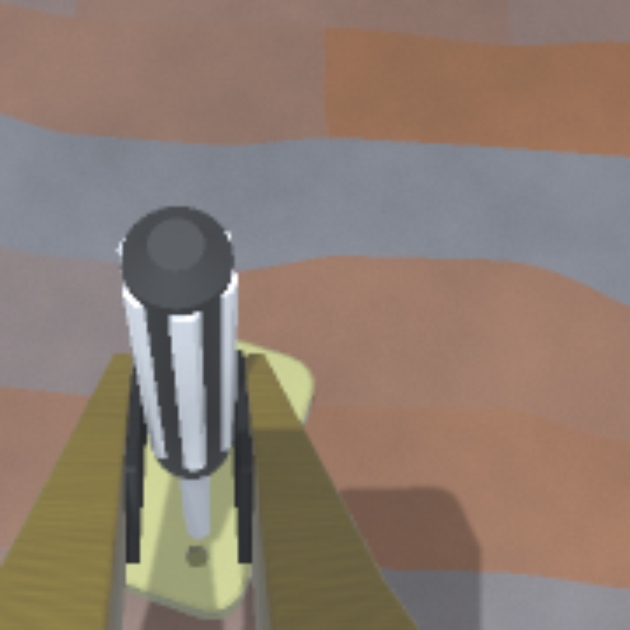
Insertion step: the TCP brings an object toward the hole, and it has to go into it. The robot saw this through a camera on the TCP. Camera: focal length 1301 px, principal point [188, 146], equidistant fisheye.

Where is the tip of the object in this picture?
[198, 528]

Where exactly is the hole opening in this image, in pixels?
[196, 556]

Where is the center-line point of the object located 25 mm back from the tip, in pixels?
[195, 494]

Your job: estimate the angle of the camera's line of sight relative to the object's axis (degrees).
13

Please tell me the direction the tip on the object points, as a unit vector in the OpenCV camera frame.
[0.03, 0.50, 0.86]

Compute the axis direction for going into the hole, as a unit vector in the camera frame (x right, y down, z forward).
[0.04, 0.52, 0.86]

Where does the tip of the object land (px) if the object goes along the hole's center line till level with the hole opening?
[202, 558]

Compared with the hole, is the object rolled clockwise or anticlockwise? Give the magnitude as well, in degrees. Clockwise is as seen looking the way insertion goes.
Can't tell exactly from this view: somewhere between 6° clockwise and 31° anticlockwise. A closer look or another angle would help.

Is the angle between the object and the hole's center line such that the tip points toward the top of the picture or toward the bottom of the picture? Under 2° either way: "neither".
neither

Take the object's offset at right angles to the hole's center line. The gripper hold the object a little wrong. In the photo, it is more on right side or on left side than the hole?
Right side

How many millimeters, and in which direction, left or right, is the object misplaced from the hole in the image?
1.1 mm, right
